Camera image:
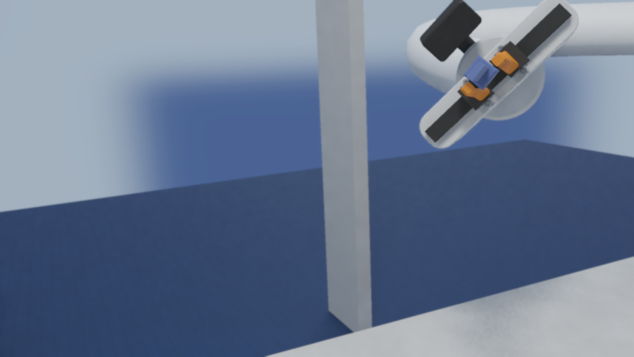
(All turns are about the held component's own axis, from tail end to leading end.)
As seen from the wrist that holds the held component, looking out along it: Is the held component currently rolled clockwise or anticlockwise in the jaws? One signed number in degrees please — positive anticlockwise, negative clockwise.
-8

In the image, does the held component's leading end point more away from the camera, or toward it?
toward
